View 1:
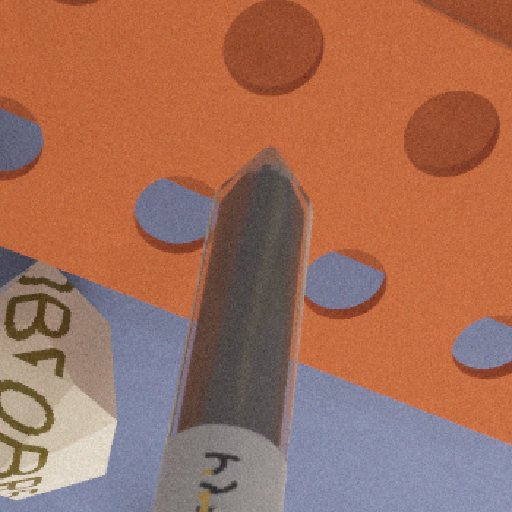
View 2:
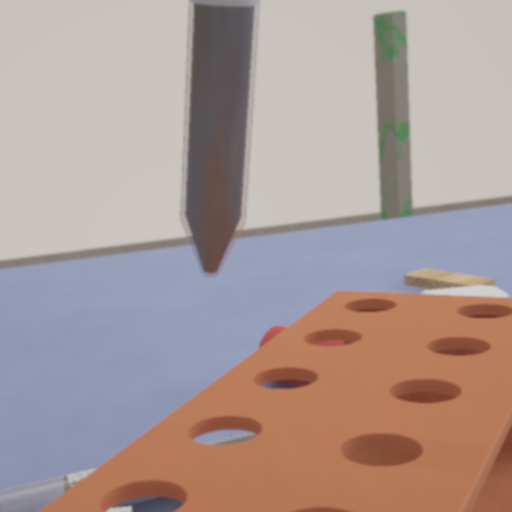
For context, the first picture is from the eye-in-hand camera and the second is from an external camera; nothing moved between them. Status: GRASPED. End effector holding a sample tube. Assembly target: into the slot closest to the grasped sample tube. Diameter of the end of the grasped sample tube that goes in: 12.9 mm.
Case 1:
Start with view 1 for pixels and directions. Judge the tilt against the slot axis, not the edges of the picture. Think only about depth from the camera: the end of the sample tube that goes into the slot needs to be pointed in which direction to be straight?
Away from the camera
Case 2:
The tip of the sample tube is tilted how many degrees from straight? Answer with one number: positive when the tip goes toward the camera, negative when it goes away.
+6°
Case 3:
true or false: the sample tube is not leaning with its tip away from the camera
true
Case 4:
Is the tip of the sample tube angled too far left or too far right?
Too far right
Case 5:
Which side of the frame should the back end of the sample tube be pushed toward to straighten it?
Right
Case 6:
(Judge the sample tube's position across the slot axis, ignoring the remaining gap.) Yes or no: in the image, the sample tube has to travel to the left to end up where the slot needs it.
No
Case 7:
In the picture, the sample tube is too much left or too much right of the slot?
Too much left
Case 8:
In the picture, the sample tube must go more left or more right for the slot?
More right
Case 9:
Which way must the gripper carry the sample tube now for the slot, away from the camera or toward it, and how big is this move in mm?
Away from the camera, 1 mm.
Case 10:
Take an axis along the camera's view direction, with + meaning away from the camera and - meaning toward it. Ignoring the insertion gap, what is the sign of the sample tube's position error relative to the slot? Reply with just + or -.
-
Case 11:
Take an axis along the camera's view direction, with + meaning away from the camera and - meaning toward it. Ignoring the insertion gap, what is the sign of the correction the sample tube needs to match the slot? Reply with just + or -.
+
